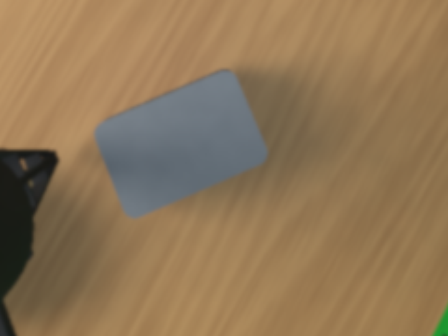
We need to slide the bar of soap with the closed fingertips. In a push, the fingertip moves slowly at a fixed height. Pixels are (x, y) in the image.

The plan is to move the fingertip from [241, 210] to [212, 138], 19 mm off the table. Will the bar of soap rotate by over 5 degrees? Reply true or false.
true
